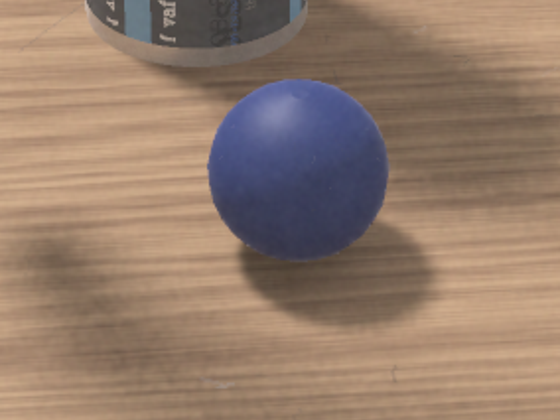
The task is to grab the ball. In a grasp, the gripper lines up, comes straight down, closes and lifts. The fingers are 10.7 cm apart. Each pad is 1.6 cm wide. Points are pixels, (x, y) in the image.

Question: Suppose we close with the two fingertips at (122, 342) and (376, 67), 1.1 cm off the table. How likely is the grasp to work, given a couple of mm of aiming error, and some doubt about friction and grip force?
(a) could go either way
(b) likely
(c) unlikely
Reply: b
